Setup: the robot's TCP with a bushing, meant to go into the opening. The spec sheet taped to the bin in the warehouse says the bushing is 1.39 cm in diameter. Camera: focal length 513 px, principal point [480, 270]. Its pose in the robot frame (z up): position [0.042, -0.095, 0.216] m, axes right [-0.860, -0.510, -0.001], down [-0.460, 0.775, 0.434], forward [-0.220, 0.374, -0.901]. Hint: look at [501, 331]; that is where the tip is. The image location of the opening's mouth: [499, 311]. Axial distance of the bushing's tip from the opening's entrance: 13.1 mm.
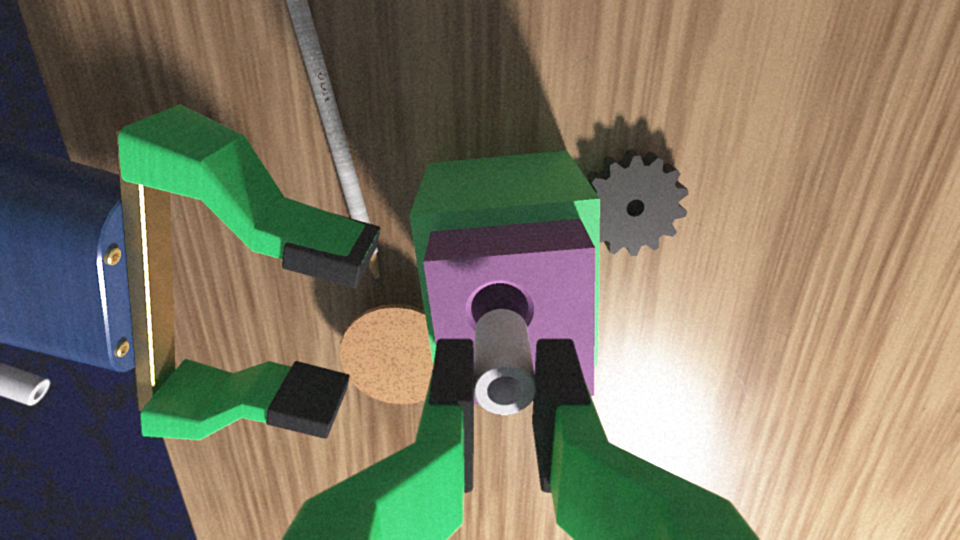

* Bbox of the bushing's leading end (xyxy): [474, 309, 527, 353]
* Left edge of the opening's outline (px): [470, 313]
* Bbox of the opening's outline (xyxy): [470, 285, 528, 335]
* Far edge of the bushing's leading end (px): [502, 353]
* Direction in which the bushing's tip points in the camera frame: [0.00, -0.43, 0.90]
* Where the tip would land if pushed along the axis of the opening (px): [499, 307]
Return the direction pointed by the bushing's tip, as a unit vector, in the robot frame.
[0.00, 0.00, -1.00]
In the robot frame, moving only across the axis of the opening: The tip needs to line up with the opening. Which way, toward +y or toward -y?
+y
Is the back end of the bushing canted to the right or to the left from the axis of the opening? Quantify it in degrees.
0°
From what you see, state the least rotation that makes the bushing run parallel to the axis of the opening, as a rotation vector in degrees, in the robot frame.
[0, 0, 0]
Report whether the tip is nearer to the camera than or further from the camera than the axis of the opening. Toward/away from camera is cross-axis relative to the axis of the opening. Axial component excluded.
Nearer
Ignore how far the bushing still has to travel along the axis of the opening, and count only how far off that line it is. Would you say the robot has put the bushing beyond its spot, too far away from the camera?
No
